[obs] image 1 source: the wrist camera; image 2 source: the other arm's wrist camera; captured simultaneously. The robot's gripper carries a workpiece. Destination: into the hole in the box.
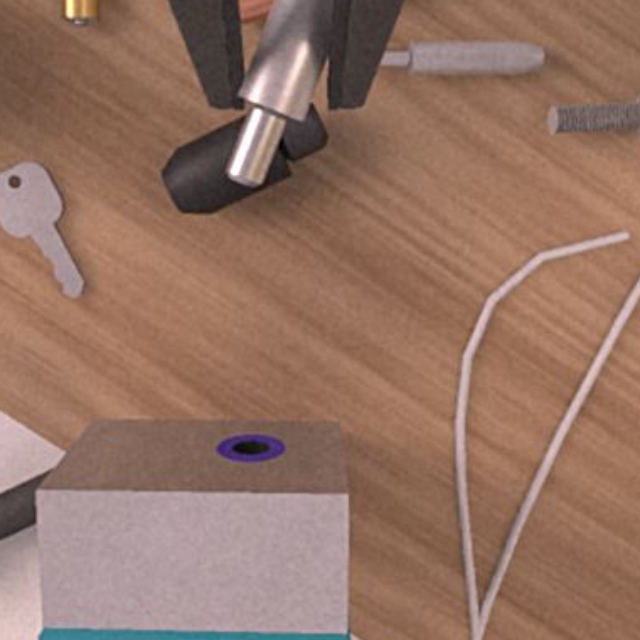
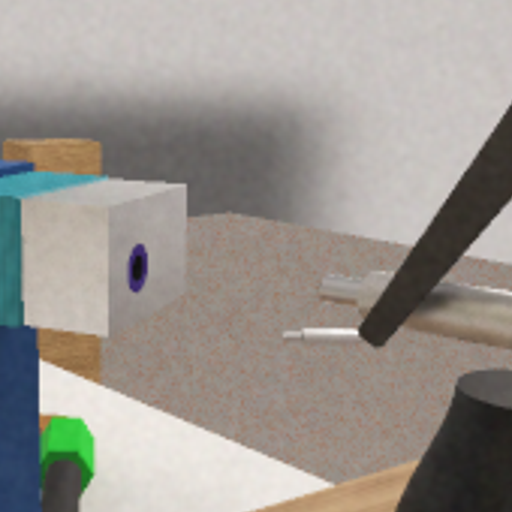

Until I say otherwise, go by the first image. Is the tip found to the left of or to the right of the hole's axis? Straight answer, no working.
left
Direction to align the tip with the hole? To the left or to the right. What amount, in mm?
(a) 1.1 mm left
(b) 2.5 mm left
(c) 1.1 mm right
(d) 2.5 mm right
c
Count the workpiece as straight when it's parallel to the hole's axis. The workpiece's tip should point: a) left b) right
b
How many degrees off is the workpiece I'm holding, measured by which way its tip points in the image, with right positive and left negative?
-22°
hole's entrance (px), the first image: [251, 447]
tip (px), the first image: [241, 181]
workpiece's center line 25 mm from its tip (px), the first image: [308, 12]
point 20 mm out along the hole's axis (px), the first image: [250, 317]
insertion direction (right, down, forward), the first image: [0.00, 0.99, 0.13]
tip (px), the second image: [324, 287]
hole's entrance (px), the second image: [137, 268]
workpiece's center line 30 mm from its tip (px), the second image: [464, 312]
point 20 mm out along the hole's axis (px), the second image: [227, 278]
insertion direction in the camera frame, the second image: [-0.93, -0.12, 0.35]
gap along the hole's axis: 39.7 mm
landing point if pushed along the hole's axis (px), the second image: [139, 267]
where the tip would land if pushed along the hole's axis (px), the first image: [243, 447]
